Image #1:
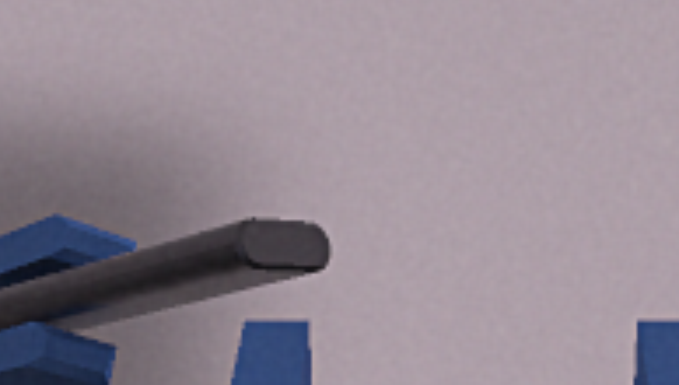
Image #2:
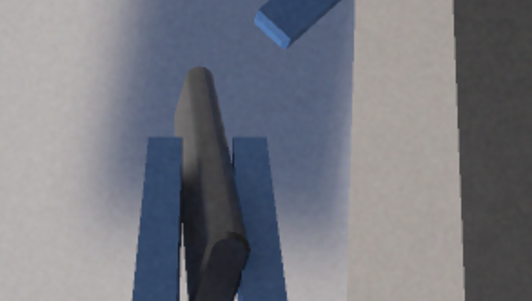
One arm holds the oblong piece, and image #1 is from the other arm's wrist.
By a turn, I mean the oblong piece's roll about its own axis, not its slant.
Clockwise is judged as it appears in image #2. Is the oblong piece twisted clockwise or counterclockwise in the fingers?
Clockwise
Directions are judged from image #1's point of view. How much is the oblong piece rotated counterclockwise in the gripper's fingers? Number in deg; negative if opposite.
16.0
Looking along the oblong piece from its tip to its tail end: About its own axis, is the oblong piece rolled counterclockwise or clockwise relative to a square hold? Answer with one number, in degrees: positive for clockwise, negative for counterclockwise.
-16.0
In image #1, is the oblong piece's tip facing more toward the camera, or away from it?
Toward
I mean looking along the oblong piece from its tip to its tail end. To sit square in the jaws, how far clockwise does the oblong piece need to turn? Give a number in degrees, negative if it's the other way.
16.0
